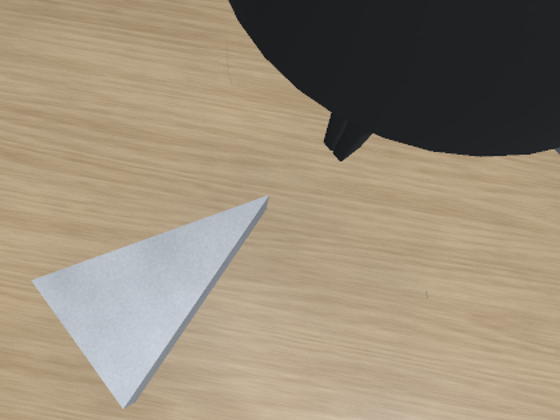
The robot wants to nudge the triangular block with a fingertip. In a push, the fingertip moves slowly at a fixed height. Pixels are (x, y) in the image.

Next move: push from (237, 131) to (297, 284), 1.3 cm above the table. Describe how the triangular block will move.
It slides, and turns clockwise by about 35° (seen from above).
